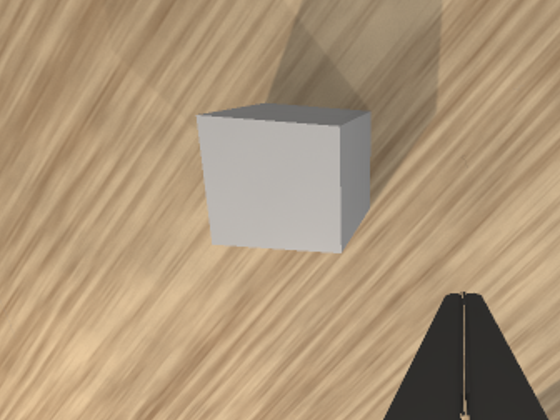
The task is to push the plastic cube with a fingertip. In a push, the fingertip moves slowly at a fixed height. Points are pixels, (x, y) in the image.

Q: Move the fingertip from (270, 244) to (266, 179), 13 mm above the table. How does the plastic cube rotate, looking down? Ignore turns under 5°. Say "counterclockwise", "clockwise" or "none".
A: clockwise

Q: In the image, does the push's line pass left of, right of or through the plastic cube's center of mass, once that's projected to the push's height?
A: Left of it

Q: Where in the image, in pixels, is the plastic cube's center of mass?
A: (299, 170)

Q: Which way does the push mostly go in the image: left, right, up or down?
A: up
